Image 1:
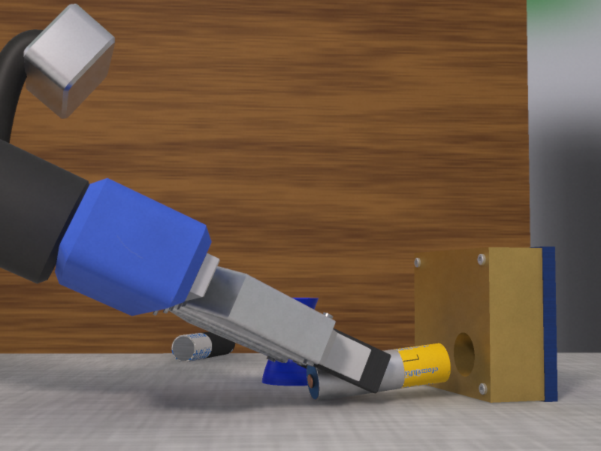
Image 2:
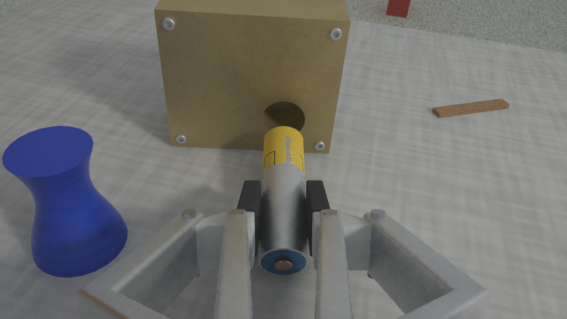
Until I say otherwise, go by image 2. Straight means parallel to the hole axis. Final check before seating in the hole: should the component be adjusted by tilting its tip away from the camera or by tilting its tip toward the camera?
It should be adjusted by tilting its tip 6° away from the camera.

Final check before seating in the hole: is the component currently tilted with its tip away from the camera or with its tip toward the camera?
It is tilted with its tip 6° toward the camera.

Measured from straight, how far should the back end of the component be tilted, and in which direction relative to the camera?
6°, toward the camera

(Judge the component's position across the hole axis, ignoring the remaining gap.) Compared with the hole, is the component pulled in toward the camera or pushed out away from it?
Pushed out

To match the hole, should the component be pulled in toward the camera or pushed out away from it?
Pulled in

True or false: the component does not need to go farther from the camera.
True
